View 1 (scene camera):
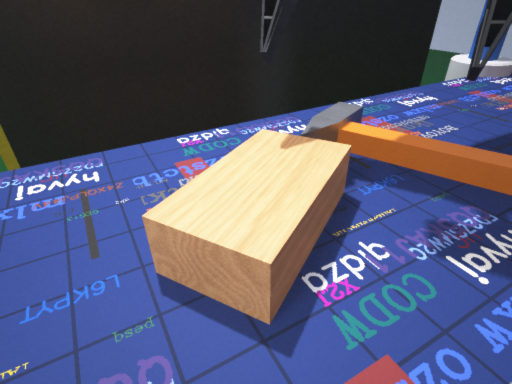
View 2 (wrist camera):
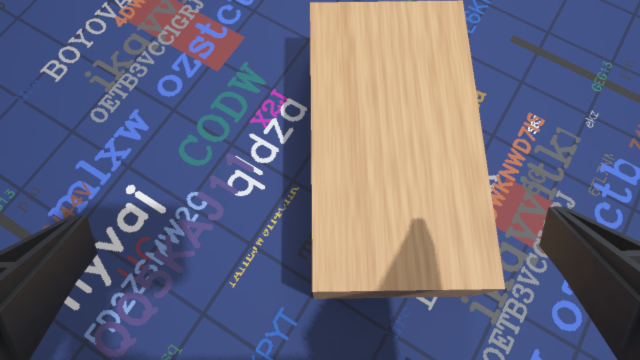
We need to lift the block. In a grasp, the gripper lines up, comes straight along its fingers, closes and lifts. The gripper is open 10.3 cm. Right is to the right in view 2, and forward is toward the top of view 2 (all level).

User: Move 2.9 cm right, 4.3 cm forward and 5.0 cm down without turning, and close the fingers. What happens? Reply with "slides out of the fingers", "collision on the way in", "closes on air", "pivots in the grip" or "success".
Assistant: success

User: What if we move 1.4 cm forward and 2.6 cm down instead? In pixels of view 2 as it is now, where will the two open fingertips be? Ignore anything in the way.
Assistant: (144, 207) and (492, 201)

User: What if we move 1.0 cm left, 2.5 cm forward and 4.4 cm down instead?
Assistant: (138, 189) and (440, 183)
